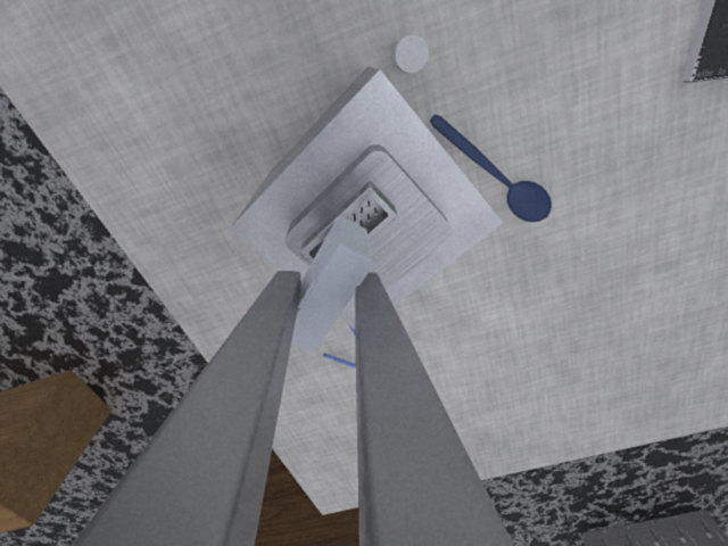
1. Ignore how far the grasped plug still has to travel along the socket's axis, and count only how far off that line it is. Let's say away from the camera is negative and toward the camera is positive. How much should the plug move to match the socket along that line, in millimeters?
-2 mm
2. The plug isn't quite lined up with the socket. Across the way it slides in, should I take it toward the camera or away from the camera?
away
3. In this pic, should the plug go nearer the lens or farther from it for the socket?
Farther
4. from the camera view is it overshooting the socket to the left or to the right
to the left
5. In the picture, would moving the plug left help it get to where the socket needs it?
No
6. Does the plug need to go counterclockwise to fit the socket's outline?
No
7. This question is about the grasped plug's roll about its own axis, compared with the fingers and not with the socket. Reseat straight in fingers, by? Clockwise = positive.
-28°
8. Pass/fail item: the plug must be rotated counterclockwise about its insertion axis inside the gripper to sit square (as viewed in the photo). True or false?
True
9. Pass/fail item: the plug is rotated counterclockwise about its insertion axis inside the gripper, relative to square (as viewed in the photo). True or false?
False
